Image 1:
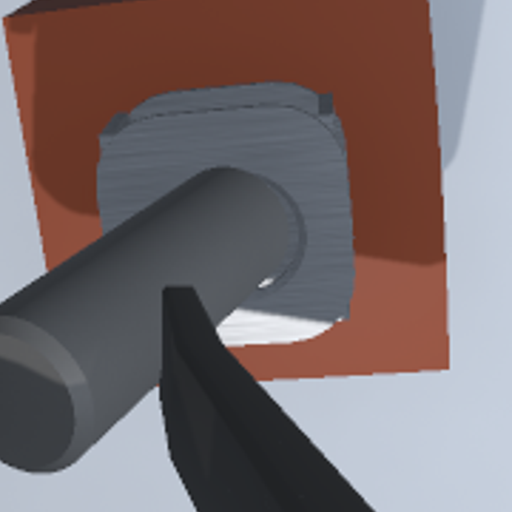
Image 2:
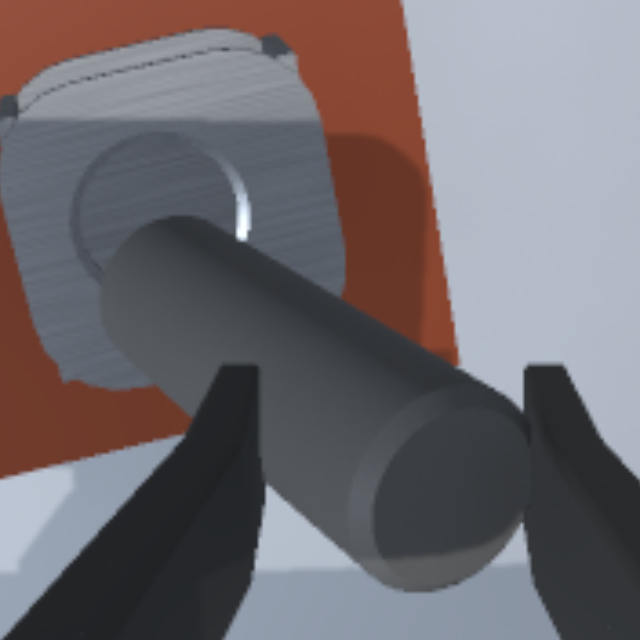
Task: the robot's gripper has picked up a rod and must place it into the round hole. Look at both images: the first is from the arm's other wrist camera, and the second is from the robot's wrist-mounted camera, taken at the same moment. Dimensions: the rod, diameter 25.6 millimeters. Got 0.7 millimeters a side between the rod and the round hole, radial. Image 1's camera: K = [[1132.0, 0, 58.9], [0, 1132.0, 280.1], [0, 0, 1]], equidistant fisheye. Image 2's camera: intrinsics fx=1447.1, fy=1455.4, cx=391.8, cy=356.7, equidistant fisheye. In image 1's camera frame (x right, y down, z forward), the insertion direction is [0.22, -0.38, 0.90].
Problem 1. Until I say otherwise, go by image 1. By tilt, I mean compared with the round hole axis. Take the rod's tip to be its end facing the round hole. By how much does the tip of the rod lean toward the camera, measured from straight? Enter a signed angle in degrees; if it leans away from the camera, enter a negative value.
4°
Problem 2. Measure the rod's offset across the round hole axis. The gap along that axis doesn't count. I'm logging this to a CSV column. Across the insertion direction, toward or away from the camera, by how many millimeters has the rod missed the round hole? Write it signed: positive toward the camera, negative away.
8
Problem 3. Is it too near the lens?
Yes
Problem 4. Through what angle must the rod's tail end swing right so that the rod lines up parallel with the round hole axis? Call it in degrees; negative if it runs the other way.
17
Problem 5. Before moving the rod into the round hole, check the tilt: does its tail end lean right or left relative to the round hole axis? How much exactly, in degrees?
17° left
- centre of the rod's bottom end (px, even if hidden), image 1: (233, 224)
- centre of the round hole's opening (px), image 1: (237, 237)
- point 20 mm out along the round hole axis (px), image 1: (229, 271)
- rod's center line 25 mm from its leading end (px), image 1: (183, 264)
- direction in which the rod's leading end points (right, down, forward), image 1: [0.50, -0.34, 0.79]
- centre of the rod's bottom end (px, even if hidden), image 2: (169, 290)
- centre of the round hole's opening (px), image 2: (159, 219)
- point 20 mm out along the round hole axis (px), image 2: (169, 255)
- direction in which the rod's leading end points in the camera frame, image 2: [-0.50, -0.31, 0.81]
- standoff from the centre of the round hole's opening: 14 mm
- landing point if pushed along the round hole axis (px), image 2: (163, 264)
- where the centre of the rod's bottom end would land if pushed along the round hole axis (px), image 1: (238, 203)
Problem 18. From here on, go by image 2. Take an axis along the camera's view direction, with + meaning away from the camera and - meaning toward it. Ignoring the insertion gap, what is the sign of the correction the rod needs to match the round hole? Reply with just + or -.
-
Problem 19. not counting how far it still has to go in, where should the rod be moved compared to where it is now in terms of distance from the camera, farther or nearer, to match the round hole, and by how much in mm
nearer, 8 mm
